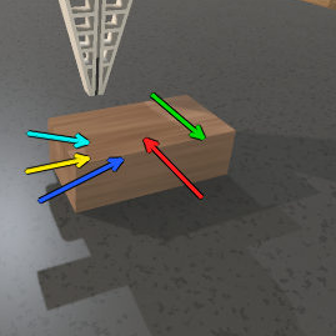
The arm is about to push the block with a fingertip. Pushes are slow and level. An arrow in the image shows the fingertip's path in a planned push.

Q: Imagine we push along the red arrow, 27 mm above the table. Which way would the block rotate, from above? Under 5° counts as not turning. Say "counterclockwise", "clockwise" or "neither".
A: neither
